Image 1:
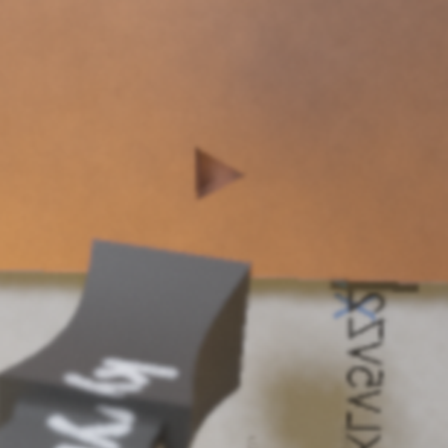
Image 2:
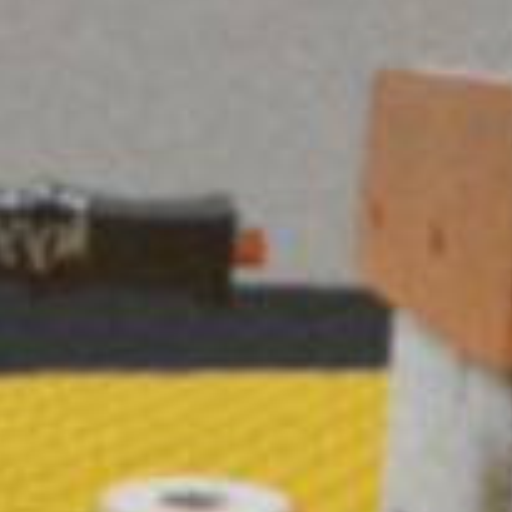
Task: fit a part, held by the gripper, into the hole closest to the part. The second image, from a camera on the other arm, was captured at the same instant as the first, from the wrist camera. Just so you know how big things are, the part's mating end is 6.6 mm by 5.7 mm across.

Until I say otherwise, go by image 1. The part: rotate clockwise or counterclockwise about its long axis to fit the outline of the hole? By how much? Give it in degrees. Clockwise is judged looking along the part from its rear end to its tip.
Counterclockwise, 6°
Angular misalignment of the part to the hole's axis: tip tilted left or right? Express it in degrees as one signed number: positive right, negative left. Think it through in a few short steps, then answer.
Tip at (178, 293)
30 mm back along its center line: (103, 437)
If it were straight, that would be at (127, 437)
The difference has a component of 22.3 px left
At about 11.09 px/mm, that's 22.3 / 11.09 = 2.0 mm
Its rear end leans asin(2.0 / 30) = 4° that way, so its tip points right
Answer: 4
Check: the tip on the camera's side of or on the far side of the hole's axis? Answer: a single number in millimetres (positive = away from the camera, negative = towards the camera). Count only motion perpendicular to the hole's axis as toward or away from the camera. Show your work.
Image 1: tip at (178, 293), hole at (212, 174)
Image 2: tip at (263, 251), hole at (437, 241)
Let g be the gap along the axis, d the offset away from image 1's camera, and s the offset to the right in image 1
s ≈ 1.0 mm
In image 1 it looks 13.7 mm out along the axis: 0.37 g + 0.93 d - 0.01 s = 13.7
In image 2 it looks 27.2 mm out along the axis: 0.96 g + 0.12 d - 0.25 s = 27.2
Solving: g = 28.2 mm, d = 3.5 mm
Answer: 3.5
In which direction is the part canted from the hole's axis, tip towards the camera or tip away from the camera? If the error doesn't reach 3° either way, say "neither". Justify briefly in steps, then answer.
Tip at (178, 293)
30 mm back along its center line: (103, 437)
If it were straight, that would be at (127, 437)
The difference has a component of 8.1 px away from the camera
At about 9.43 px/mm, that's 8.1 / 9.43 = 0.9 mm
Its rear end leans asin(0.9 / 30) = 2° that way, so its tip points towards the camera
Answer: neither
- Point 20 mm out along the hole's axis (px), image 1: (189, 235)
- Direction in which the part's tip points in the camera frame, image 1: [0.14, -0.37, 0.92]
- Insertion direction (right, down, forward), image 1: [0.07, -0.37, 0.93]
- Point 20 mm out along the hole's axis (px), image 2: (317, 233)
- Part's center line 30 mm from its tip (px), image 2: (62, 238)
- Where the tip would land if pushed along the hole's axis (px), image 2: (434, 262)
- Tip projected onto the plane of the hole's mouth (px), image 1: (211, 200)
